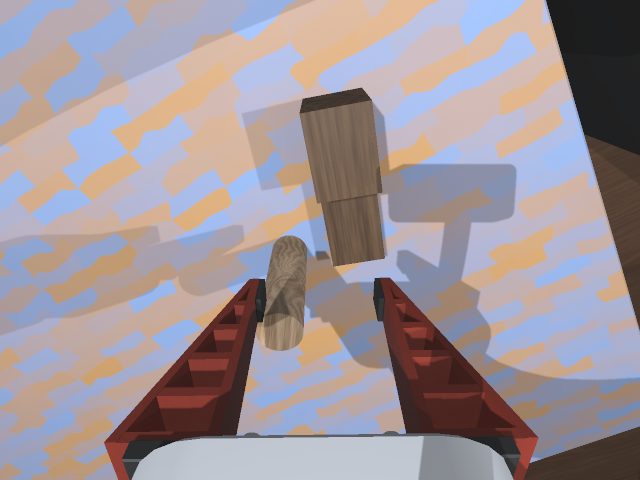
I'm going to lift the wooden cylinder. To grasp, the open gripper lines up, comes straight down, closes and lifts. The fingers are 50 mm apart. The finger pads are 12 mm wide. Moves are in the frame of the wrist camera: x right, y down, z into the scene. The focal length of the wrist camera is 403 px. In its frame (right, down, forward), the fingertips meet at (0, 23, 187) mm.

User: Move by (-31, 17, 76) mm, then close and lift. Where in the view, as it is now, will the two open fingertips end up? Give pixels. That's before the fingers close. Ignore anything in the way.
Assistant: (233, 300) and (310, 299)

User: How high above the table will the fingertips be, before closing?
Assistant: 58 mm

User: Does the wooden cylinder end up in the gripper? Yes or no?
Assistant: Yes
